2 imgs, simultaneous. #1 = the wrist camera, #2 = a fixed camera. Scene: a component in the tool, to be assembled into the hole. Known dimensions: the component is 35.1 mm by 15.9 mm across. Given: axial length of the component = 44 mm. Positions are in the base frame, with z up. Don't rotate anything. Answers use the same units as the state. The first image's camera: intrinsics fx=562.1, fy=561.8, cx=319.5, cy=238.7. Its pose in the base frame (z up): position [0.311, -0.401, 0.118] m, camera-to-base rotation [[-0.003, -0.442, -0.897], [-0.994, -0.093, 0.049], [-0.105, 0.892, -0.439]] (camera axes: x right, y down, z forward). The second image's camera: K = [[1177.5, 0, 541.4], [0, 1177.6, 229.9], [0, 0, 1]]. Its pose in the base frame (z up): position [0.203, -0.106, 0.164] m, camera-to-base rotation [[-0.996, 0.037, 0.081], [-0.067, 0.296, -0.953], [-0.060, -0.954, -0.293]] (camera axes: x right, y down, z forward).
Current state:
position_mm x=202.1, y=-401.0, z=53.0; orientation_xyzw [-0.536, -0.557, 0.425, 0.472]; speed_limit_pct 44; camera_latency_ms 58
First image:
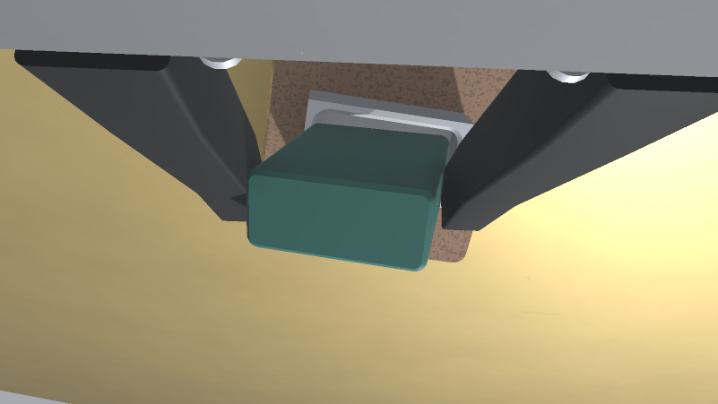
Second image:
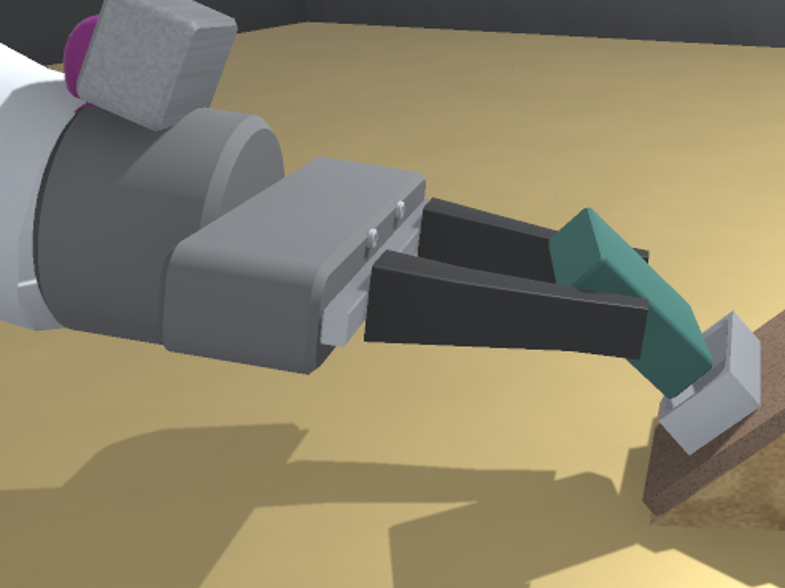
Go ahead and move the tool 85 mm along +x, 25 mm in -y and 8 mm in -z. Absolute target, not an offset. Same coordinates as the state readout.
x=287.1, y=-426.0, z=45.0
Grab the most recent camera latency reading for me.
58 ms
